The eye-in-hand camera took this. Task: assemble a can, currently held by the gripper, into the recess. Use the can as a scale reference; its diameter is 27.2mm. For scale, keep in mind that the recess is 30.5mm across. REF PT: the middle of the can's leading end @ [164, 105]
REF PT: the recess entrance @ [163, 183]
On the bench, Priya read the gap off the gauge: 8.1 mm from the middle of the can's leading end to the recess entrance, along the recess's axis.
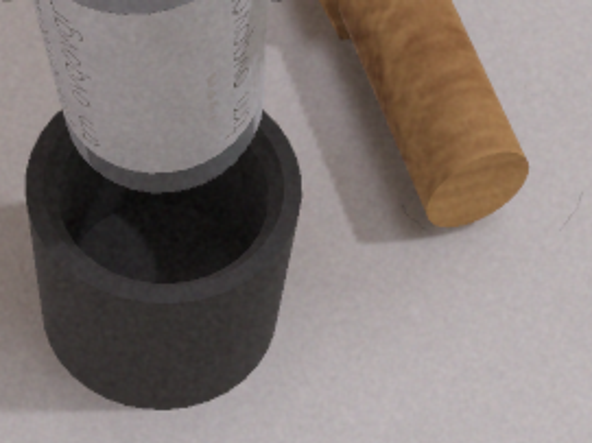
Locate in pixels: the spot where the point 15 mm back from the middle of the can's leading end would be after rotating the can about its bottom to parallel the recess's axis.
[167, 14]
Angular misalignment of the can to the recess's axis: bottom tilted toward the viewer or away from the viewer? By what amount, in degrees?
Away, 11.5°
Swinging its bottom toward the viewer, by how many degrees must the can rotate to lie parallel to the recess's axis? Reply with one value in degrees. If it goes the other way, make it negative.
11.5
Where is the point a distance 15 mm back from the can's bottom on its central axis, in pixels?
[156, 35]
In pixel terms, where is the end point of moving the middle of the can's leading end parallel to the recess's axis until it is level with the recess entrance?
[163, 148]
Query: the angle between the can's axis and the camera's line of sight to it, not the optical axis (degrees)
32.0°
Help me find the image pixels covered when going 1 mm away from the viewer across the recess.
5.8
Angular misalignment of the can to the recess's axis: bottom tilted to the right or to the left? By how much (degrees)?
Right, 4.9°
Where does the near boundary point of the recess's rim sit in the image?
[160, 274]
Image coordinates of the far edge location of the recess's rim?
[166, 97]
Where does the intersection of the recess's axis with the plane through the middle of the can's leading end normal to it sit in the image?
[165, 142]
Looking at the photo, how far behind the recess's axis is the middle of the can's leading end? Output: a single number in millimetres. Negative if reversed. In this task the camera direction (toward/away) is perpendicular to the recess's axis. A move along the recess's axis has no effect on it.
6
